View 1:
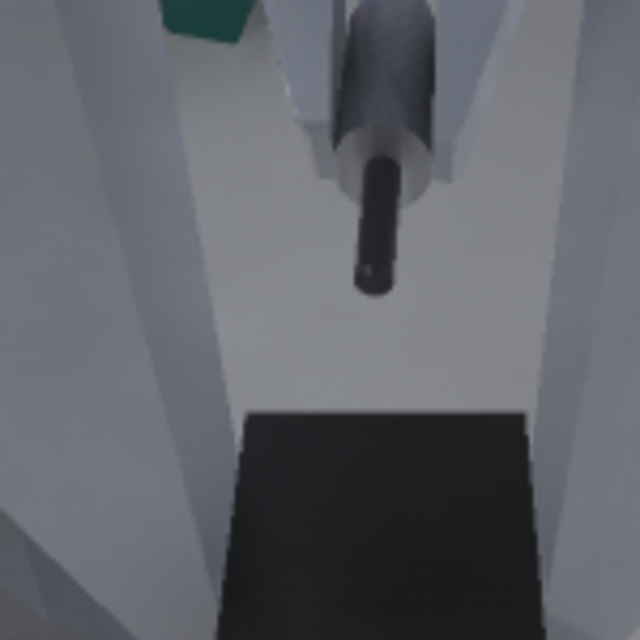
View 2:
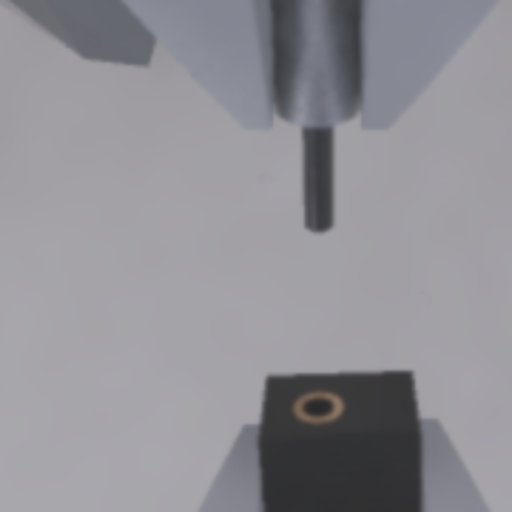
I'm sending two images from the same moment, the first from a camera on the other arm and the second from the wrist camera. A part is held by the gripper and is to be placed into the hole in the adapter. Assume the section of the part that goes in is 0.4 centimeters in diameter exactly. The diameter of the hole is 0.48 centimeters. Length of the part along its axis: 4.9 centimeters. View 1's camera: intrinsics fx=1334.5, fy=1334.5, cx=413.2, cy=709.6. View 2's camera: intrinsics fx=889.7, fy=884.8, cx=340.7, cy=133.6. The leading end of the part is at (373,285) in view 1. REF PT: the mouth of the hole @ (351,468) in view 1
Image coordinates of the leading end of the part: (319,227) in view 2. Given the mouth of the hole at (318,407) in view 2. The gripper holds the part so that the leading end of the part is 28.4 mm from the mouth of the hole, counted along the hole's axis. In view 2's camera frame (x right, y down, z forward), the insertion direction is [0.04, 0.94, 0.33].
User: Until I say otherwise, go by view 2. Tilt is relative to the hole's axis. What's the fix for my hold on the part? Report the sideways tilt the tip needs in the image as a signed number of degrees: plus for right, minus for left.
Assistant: 2°
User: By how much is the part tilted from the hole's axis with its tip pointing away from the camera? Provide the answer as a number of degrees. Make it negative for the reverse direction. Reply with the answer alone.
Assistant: 9
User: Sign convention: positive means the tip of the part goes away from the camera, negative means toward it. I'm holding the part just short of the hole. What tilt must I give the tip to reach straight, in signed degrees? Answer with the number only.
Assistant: -9
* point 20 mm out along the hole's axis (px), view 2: (311,284)
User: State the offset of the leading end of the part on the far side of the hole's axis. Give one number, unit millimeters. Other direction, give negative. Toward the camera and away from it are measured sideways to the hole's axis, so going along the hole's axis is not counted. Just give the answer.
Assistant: 0.2
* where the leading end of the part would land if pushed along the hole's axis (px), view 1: (367,470)
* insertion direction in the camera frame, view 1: [0.00, 0.76, -0.65]
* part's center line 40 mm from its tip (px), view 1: (392,45)
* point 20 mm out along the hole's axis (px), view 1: (357,331)
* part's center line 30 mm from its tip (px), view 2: (316,15)
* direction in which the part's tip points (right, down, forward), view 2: [0.00, 0.88, 0.48]
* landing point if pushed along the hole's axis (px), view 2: (327,405)
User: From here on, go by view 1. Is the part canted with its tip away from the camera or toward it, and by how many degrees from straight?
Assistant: Tip away from the camera, 9°
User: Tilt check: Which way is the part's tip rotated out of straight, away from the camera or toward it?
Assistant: The tip is rotated 9° away from the camera.
